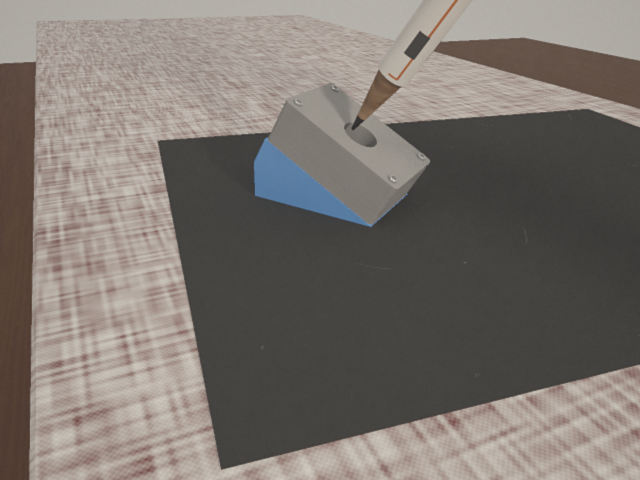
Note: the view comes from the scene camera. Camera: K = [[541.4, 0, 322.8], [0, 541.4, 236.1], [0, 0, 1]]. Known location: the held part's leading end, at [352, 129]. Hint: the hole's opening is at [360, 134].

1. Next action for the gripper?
Swing the held part's back end 5° left and 3° farther from the camera, pivoting on its leading end. Shift the held part 0.53 cm right and 0.27 cm farther from the camera. Then guide it straight in.
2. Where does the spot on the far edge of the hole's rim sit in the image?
[364, 127]
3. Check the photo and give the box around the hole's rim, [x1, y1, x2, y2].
[344, 122, 376, 147]
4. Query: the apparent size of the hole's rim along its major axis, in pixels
37 px
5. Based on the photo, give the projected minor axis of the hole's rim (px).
17 px
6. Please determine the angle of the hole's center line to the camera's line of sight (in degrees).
63°
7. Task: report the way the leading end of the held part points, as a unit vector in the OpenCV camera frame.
[-0.49, 0.58, 0.66]
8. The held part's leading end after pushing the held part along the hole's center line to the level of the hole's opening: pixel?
[351, 131]
